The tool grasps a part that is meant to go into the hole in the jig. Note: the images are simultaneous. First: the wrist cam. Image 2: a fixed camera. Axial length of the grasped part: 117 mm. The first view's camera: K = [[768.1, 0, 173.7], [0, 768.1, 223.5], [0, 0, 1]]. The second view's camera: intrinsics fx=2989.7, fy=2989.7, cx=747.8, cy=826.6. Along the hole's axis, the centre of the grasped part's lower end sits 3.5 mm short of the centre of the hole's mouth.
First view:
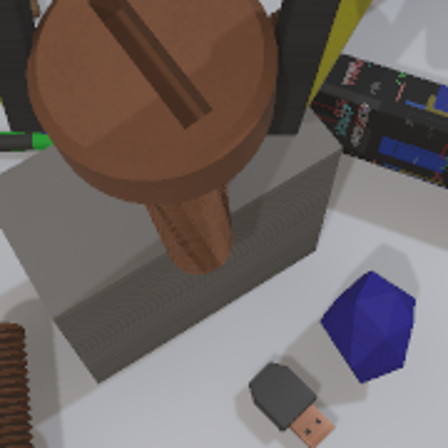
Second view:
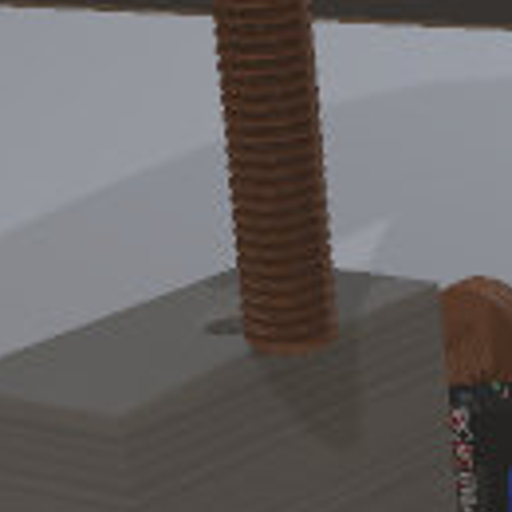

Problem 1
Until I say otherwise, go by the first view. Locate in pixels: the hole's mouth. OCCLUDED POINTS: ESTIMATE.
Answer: (200,160)
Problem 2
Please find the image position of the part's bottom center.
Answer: (199,242)
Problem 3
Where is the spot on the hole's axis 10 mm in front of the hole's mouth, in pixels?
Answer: (198,144)
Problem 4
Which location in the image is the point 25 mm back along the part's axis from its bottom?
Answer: (193,219)
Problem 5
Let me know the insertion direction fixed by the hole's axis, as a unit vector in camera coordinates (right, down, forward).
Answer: [0.07, 0.41, 0.91]
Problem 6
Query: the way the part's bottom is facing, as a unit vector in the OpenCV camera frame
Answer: [0.10, 0.26, 0.96]
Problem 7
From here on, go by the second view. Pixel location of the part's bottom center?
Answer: (291,336)
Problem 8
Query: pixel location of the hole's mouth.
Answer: (251,318)
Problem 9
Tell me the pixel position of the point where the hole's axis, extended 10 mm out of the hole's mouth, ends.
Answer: (245,273)
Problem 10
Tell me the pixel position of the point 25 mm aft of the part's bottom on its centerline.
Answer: (281,223)
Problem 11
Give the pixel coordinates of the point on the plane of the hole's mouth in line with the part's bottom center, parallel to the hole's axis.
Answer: (293,352)
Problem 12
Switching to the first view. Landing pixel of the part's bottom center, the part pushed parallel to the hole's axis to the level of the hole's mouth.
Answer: (199,247)
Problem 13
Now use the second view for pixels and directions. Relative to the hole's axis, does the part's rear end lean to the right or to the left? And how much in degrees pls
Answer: 1.0° right
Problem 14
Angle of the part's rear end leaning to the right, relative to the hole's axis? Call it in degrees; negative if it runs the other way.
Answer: 1.0
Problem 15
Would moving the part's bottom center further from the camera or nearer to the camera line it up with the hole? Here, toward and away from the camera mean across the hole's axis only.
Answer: Further
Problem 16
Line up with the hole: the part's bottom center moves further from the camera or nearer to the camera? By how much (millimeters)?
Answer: 28 mm further
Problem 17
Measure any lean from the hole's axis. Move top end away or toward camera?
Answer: away
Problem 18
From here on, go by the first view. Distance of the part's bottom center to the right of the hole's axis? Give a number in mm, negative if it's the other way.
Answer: -2
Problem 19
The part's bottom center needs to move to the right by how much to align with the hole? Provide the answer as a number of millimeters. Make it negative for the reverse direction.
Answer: 2
